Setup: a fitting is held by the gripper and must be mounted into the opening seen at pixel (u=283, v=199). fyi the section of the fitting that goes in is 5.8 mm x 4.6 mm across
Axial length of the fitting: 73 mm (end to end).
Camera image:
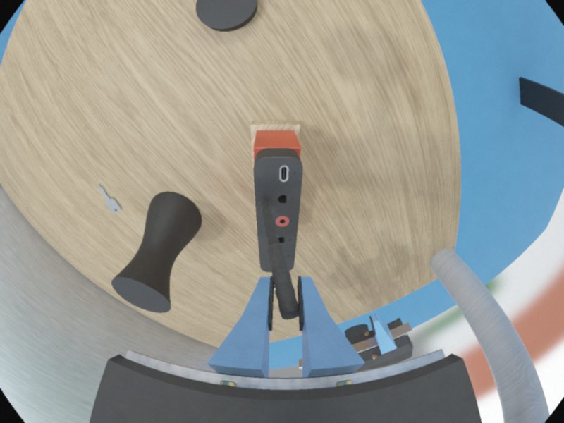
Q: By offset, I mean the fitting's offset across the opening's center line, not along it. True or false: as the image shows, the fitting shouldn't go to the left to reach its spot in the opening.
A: True
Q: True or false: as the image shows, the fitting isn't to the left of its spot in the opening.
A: False
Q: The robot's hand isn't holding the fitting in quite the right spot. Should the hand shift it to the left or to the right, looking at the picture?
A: It should shift it to the right.
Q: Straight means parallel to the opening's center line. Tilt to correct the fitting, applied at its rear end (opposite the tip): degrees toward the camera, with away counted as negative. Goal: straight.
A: 9°
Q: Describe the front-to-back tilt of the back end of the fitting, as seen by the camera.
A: Leaning away from the camera
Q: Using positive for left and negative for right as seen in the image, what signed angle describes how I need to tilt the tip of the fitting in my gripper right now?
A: -8°
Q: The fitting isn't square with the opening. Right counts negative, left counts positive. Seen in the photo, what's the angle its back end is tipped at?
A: -8°
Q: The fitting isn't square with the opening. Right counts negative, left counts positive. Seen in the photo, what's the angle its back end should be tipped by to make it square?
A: 8°
